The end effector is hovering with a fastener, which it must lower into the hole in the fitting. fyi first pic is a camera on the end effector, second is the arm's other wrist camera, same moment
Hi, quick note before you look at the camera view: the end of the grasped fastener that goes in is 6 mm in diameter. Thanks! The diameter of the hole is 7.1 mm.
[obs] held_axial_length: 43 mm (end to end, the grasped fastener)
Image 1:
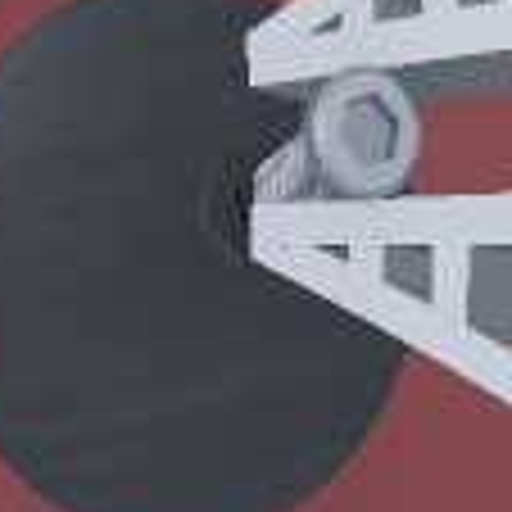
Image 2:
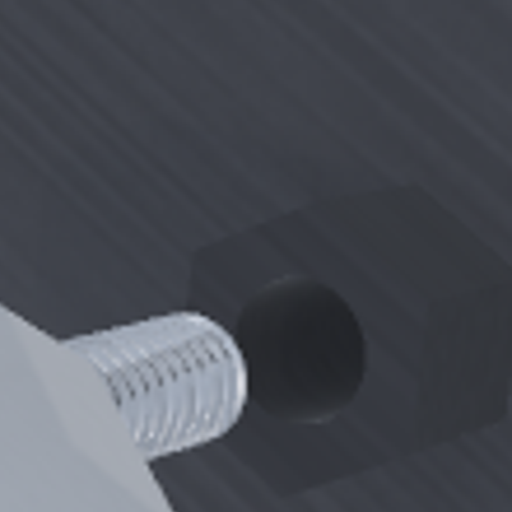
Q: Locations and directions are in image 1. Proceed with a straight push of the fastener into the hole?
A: Yes. It's lined up and straight, so slide it straight in.
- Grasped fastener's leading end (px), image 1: [277, 189]
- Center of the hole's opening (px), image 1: [261, 199]
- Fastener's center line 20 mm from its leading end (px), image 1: [312, 167]
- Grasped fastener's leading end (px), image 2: [192, 377]
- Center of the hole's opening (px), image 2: [298, 350]
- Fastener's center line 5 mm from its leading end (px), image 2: [136, 392]
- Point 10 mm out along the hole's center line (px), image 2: [196, 378]
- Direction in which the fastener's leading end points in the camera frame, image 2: [0.55, -0.02, 0.83]
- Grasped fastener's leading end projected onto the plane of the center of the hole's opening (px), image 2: [301, 348]
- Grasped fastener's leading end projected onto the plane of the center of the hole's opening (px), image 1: [261, 198]
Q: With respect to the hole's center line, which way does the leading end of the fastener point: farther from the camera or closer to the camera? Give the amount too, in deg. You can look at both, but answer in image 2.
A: 0.2 degrees farther
